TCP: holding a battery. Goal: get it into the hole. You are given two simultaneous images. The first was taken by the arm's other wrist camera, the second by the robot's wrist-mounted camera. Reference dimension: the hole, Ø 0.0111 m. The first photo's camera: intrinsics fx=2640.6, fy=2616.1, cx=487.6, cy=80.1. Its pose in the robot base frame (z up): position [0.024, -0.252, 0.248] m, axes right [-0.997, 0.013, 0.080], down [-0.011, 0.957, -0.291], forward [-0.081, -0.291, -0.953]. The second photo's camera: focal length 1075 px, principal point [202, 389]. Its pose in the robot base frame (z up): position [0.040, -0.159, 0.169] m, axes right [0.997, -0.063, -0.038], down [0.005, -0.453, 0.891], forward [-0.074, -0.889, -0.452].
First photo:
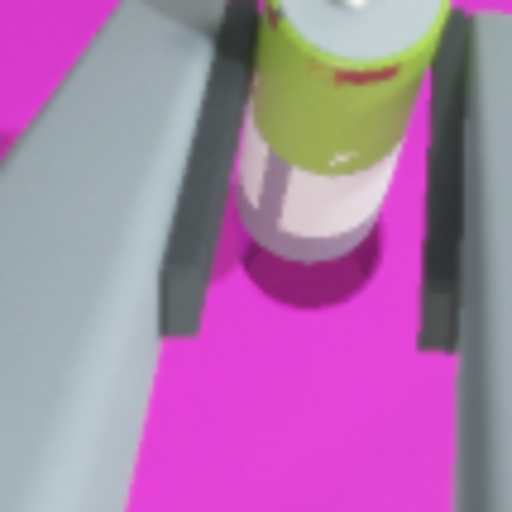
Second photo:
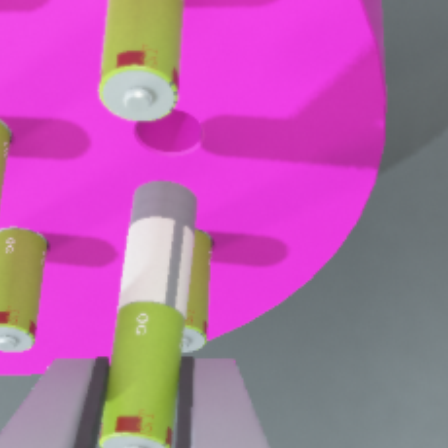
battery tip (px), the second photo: [166, 198]
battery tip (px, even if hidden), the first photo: [308, 193]
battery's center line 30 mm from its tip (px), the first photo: [341, 60]

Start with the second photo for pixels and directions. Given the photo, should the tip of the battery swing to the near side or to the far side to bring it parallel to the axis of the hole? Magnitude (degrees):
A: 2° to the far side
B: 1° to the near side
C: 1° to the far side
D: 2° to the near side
A

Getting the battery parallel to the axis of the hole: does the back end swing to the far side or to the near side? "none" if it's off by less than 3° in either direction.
none

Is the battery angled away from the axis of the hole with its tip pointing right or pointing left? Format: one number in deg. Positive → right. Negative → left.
3
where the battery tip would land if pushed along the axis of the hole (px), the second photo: [170, 133]
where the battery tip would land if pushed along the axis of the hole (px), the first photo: [305, 236]
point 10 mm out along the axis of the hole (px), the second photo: [166, 181]
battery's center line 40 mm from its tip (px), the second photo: [138, 424]
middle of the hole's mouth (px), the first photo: [307, 237]
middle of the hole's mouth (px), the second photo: [169, 133]
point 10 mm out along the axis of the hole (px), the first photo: [309, 205]
